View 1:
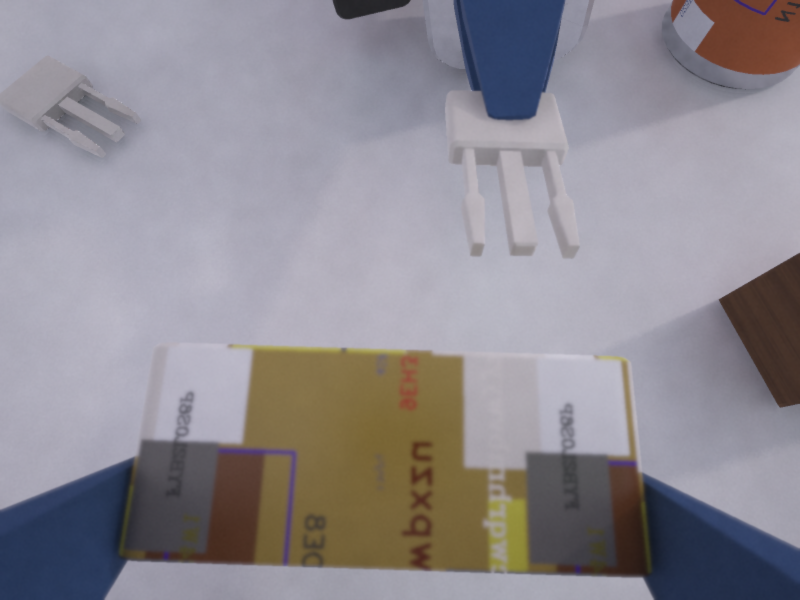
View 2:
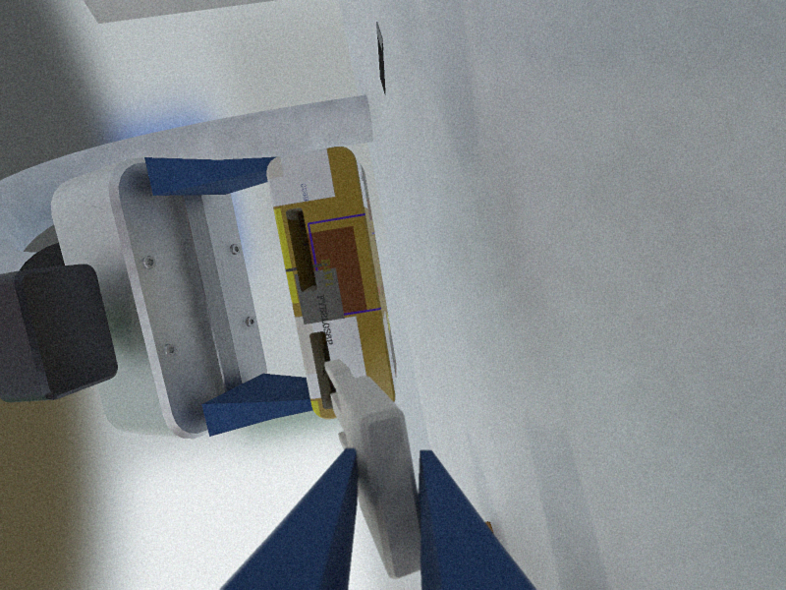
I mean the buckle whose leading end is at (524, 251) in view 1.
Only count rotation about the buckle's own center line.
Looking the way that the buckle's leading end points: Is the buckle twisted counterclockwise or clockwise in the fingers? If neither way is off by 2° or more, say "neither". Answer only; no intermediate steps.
counterclockwise
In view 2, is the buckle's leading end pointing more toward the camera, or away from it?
away
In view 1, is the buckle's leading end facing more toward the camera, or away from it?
toward
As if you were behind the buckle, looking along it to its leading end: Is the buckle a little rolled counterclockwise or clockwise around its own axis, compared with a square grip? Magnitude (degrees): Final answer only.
counterclockwise, 11°
